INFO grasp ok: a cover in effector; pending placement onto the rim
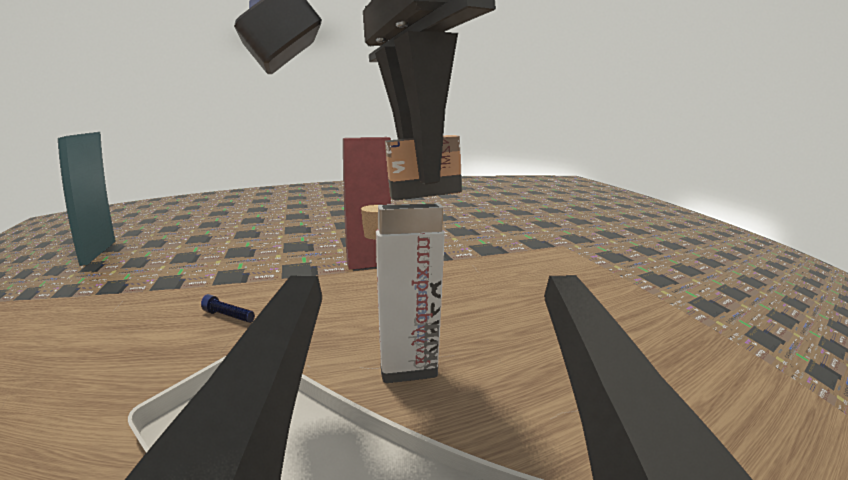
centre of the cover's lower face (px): (426, 193)
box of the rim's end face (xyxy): [377, 203, 444, 209]
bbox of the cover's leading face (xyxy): [390, 188, 461, 200]
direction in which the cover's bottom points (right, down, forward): [0.07, 0.94, 0.35]
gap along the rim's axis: 5 mm
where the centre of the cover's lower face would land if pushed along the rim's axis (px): (425, 204)
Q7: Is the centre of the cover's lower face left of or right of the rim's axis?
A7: right
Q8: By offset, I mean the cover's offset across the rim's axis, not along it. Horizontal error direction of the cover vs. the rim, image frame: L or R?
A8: R
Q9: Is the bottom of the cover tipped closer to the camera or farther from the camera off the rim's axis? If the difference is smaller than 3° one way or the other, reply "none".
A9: none
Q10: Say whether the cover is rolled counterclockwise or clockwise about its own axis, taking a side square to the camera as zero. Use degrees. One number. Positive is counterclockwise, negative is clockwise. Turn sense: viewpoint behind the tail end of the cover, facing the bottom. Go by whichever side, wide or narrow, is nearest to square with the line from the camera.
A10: 12
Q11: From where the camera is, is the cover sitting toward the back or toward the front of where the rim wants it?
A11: back
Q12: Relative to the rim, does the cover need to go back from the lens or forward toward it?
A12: Forward toward the lens, 5 mm.
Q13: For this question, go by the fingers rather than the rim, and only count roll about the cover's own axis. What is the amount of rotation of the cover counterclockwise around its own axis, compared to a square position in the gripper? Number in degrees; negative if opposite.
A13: -9
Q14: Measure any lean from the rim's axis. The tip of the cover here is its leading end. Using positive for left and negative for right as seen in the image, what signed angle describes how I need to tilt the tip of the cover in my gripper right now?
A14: 5°
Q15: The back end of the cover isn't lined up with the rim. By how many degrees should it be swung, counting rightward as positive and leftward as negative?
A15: +5°
